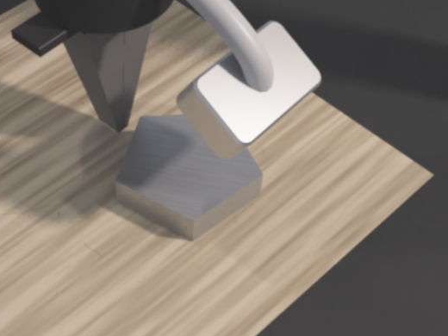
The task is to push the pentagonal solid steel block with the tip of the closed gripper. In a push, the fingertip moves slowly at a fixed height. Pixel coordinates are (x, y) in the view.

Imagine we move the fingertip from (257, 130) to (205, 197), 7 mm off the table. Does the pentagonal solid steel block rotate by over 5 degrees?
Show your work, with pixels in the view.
In the view, it goes mostly down.
The center of mass is at (187, 170).
The push's line passes right of the center of mass.
Pushing down, right of the center of mass, turns it clockwise.
Answer: Yes
